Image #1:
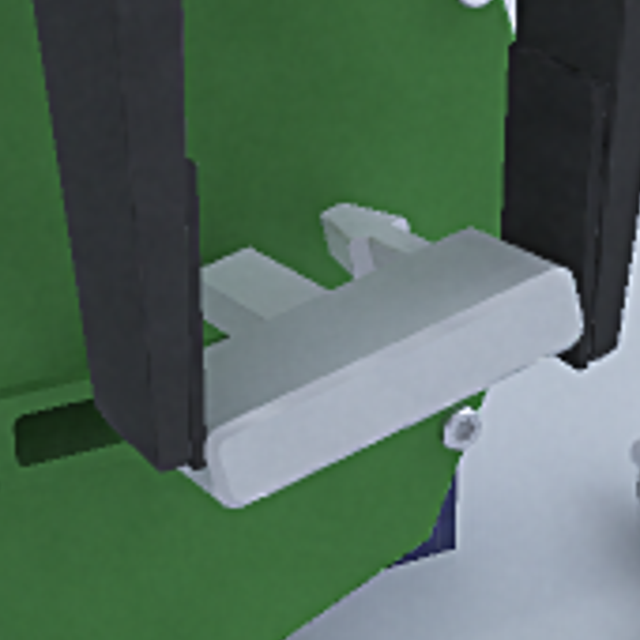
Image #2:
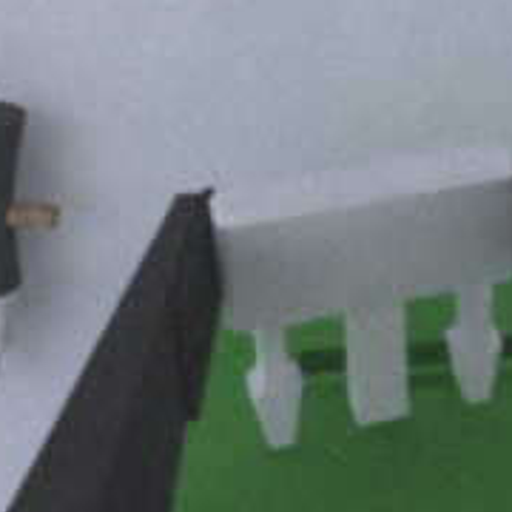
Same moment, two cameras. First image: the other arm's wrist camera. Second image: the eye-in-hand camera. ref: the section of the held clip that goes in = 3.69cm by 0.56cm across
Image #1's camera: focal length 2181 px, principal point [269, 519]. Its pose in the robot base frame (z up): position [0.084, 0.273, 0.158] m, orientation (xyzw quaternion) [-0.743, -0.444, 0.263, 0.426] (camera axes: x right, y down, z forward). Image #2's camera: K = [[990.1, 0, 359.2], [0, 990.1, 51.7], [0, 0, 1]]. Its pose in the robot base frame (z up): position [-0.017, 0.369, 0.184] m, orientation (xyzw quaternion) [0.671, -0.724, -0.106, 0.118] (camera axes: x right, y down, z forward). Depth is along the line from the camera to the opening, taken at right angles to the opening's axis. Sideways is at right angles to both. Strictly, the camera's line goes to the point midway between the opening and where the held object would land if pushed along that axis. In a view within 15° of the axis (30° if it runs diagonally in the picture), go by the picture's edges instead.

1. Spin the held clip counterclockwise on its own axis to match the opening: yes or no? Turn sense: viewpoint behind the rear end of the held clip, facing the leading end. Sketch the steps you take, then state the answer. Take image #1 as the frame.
Across its leading end, its midline runs from [89, 342] to [353, 223]
Matched to the opening, that would run from [83, 312] to [358, 253]
So it's rolled about 12° counterclockwise
=> no
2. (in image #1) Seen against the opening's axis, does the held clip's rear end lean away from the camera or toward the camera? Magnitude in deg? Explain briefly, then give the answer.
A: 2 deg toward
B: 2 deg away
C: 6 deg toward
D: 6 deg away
If it were straight, the held clip would be seen about 35° from end-on
It's seen about 29° from end-on
Its rear end leans 35 - 29 = 6° toward the camera, so its leading end points away from the camera
=> C
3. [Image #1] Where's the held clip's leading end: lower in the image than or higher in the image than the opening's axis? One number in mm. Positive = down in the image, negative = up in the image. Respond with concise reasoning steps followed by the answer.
Leading end at [224, 282], opening at [172, 404]
Gap along the axis ≈ 0.5 mm
Pushed straight in, it lands at [222, 280]
Its miss has a component of 127.1 px up in the image
Scale that way ≈ 9.08 px/mm
Offset = 127.1 / 9.08 = 14.0 mm
=> -14.0
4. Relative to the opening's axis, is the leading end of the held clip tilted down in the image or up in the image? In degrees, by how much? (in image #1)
down, 3 deg
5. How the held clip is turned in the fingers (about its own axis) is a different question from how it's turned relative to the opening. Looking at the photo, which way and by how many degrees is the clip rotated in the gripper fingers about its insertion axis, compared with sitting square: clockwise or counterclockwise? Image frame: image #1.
counterclockwise, 12°
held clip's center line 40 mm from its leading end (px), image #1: [404, 388]
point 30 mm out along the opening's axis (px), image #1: [301, 522]
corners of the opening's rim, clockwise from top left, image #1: [12, 417], [320, 343], [320, 392], [16, 469]
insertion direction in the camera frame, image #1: [-0.47, -0.43, 0.77]
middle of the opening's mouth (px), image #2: [415, 353]
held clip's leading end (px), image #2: [378, 409]
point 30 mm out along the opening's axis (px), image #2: [405, 184]
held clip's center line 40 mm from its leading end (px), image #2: [367, 177]
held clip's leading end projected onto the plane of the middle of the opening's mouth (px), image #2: [378, 412]
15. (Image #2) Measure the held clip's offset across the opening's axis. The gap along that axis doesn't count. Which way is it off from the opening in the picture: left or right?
Left
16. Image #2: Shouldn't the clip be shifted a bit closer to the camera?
No
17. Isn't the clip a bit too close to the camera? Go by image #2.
Yes
